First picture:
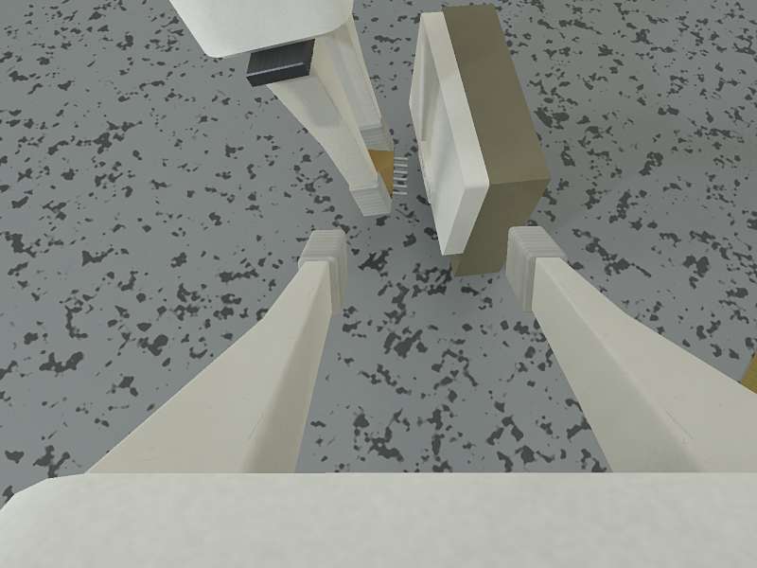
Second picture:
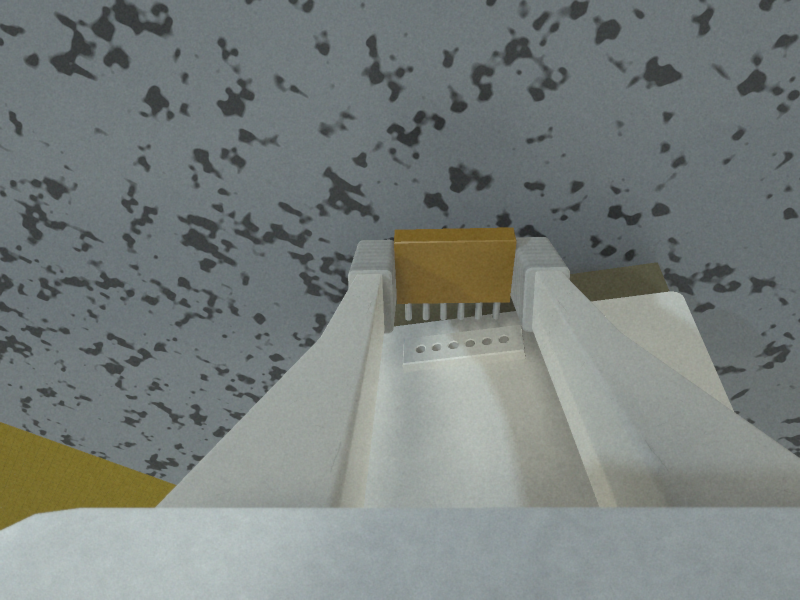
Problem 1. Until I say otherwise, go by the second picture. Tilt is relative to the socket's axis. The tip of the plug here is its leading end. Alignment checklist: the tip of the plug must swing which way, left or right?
right
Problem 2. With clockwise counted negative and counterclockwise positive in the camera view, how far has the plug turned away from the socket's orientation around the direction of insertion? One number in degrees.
+2°
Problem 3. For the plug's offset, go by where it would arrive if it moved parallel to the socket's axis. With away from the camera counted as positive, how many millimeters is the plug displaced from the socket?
1.2 mm
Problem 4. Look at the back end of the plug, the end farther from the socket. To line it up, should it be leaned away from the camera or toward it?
Away
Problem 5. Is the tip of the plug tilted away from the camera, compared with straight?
Yes
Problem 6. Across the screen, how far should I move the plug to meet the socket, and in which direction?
0.9 mm to the right
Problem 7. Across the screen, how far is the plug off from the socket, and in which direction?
0.9 mm to the left
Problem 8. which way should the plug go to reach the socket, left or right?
right
